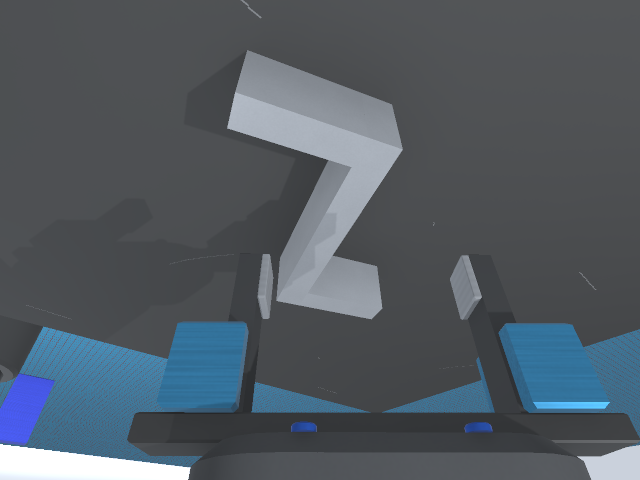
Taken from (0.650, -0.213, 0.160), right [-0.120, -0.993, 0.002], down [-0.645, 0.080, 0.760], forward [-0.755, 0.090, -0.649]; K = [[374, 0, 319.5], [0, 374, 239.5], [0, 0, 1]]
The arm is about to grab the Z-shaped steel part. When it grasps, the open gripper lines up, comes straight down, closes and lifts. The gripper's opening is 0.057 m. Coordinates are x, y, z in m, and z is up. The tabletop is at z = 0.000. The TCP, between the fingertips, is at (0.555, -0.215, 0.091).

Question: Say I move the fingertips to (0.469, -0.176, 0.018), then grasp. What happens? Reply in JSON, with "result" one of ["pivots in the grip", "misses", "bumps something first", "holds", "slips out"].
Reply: {"result": "pivots in the grip"}

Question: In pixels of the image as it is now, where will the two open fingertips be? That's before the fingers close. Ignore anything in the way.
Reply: (249, 258) and (341, 259)

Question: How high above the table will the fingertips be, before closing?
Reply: 0.018 m

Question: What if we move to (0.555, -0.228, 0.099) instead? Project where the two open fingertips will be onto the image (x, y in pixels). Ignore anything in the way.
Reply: (311, 286) and (505, 287)

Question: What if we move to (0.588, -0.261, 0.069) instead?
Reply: (418, 116) and (628, 119)
